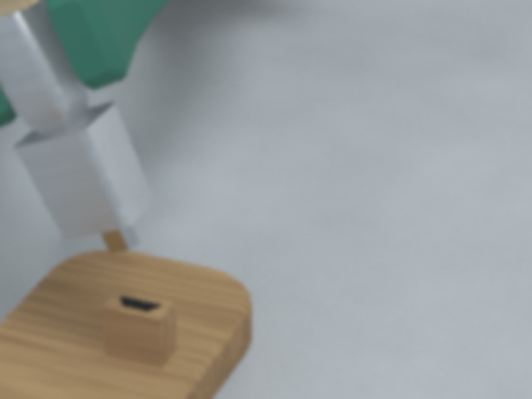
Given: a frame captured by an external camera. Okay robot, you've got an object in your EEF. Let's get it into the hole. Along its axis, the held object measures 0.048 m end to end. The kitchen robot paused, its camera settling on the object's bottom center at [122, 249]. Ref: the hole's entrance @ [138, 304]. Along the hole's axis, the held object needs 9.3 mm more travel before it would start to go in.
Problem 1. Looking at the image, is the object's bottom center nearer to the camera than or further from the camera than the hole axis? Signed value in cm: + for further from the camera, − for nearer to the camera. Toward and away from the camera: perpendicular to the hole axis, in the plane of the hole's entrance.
0.0
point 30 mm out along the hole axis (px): [127, 119]
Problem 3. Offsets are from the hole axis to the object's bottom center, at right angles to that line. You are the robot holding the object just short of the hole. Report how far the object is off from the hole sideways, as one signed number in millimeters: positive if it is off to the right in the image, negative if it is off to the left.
-2 mm
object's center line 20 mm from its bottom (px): [64, 124]
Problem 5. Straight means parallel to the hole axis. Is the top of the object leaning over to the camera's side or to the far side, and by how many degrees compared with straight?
To the far side, 12 degrees.
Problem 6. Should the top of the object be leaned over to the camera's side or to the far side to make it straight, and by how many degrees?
To the camera's side, 12 degrees.
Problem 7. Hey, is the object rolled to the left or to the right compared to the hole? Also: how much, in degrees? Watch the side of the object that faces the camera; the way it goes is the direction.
Unclear from this view: probably between 12° left and 19° right. I'd look again from closer, or from another side.
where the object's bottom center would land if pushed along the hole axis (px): [125, 303]
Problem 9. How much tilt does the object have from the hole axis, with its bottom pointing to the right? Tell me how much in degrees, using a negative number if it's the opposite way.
+20
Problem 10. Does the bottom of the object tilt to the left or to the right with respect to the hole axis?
right
